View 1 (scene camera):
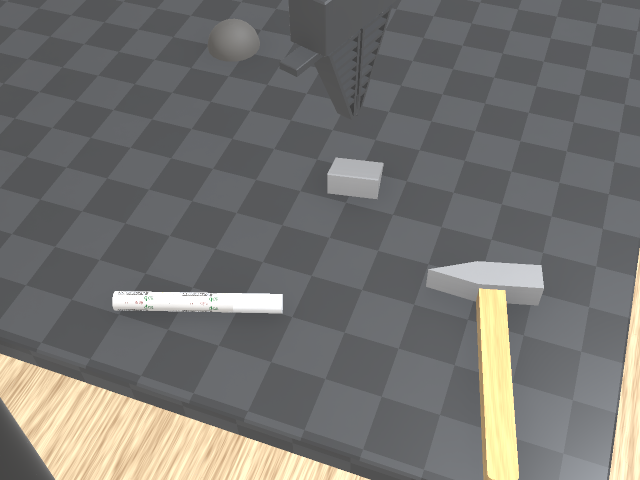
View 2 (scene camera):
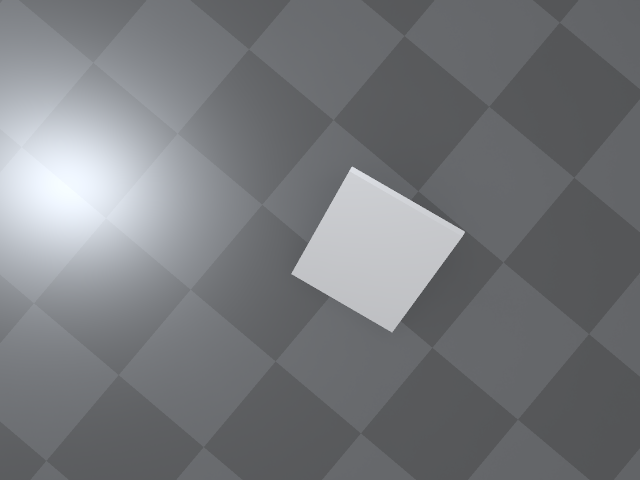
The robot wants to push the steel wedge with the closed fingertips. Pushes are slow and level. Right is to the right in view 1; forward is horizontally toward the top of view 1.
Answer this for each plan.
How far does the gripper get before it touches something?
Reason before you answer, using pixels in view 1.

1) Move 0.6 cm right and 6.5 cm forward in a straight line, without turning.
Path of the gripper's tip: [348, 112] to [354, 59]
Height above the table: 15.6 cm to 15.6 cm
Nothing is in the way.
Answer: All the way
